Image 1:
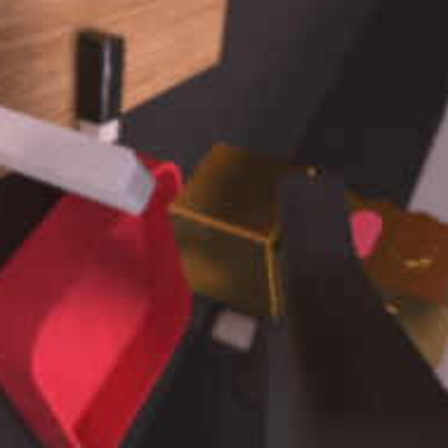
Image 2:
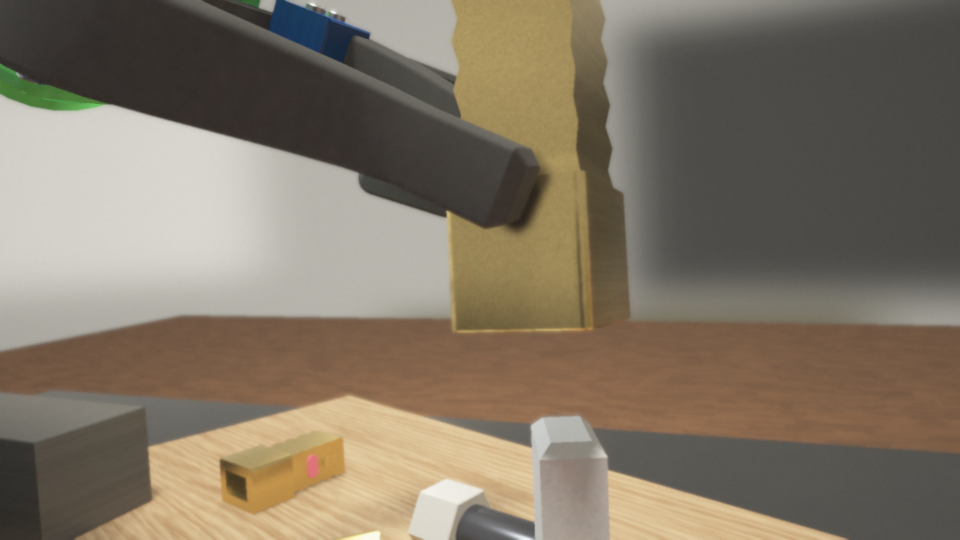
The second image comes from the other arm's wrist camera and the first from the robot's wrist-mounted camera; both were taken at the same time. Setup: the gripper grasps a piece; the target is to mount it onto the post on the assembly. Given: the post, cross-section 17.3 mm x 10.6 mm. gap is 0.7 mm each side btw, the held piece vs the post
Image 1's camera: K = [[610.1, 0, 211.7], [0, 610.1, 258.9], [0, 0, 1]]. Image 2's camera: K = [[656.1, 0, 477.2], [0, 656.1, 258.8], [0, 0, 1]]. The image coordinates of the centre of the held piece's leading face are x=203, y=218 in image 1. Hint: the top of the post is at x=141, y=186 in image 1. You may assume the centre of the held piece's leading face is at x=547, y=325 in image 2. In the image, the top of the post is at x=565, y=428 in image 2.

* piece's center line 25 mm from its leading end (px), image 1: x=303, y=251
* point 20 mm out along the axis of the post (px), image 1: x=216, y=212
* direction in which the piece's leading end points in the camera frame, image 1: [-0.87, -0.31, 0.39]
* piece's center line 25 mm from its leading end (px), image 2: x=540, y=177
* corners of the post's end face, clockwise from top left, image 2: x=542, y=417, x=579, y=415, x=592, y=441, x=550, y=442
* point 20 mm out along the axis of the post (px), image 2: x=561, y=310
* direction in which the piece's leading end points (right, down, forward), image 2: [0.04, 1.00, -0.05]
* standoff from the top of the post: 18 mm
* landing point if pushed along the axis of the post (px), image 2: x=551, y=429
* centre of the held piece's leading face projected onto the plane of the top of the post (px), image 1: x=137, y=195
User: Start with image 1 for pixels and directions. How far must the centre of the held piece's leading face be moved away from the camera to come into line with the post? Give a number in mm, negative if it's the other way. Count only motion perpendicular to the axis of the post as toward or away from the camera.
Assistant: 1
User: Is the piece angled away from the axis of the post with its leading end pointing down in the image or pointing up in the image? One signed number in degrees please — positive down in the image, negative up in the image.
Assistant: 1
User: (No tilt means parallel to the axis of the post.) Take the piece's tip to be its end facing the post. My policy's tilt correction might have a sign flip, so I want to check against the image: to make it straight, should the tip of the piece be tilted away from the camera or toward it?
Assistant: The tip should be tilted toward the camera.
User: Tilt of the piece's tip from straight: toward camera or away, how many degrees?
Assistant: Away, 6°
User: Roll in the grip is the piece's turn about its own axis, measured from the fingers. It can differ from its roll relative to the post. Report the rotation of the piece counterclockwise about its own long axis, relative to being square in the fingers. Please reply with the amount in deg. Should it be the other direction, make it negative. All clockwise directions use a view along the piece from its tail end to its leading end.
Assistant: 0
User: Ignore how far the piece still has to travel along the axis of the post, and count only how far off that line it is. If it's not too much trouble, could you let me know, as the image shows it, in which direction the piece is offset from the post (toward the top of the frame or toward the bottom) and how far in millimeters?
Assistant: Toward the bottom of the frame, 2 mm
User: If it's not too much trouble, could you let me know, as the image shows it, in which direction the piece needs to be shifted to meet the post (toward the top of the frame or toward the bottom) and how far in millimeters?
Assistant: Toward the top of the frame, 2 mm
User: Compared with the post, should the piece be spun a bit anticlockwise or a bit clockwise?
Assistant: anticlockwise
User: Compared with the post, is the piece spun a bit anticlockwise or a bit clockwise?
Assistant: clockwise
